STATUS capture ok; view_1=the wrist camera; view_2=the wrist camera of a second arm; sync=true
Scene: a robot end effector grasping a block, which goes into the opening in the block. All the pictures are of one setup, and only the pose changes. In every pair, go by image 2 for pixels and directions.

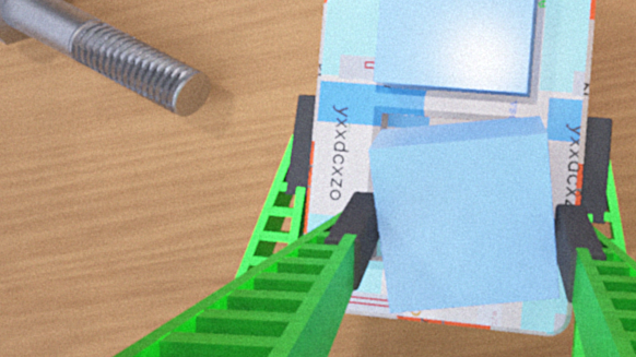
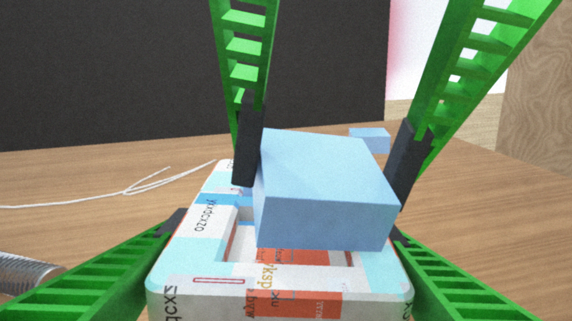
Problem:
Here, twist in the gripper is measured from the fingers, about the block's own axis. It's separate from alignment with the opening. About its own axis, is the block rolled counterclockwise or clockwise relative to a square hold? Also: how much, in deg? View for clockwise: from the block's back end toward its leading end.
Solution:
counterclockwise, 9.0°
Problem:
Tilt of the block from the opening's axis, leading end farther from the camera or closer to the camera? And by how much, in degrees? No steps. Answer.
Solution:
farther, 12.8°

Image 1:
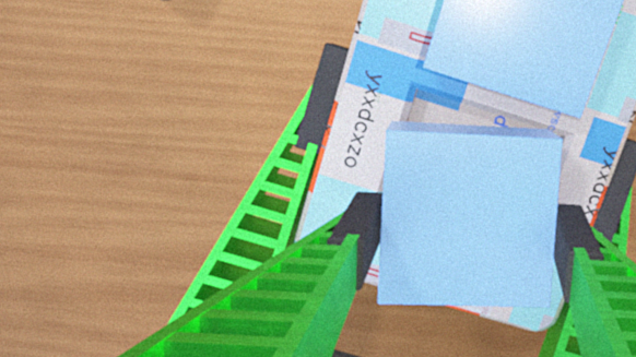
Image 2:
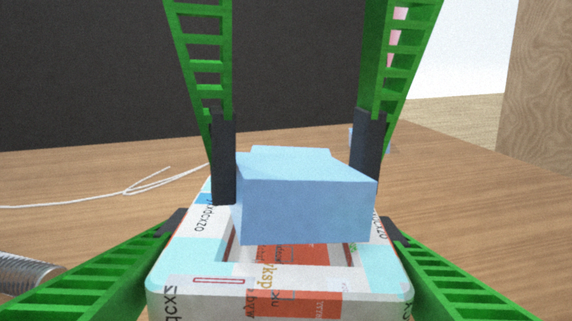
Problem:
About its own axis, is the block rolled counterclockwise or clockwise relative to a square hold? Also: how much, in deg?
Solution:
counterclockwise, 0.2°
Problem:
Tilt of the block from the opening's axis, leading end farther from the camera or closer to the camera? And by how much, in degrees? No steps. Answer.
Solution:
closer, 7.4°
